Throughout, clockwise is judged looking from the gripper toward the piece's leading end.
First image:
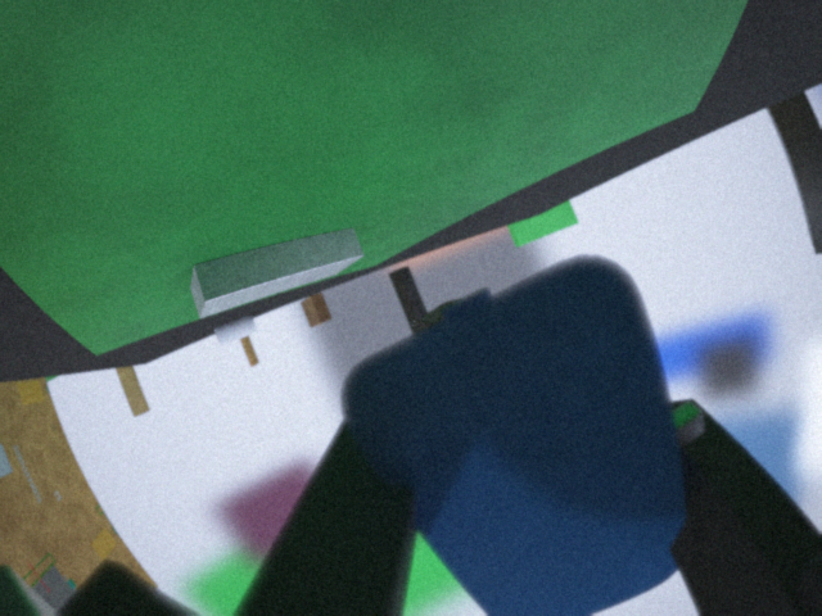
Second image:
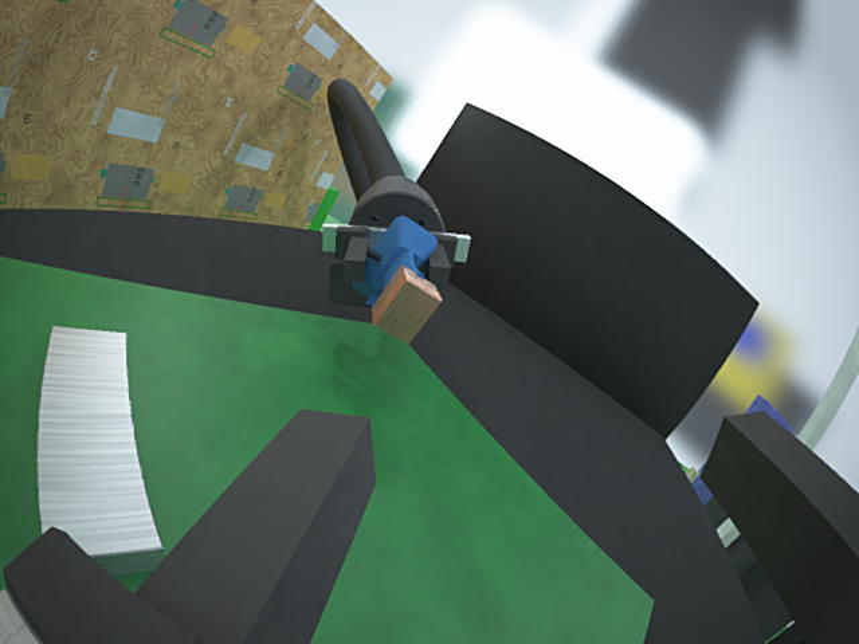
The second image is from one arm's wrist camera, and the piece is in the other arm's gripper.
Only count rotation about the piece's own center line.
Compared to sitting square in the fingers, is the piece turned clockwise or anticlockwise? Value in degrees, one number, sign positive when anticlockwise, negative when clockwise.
29
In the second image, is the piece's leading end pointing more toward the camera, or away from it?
Toward
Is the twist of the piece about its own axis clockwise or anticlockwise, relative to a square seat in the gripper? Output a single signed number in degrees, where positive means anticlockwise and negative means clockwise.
29
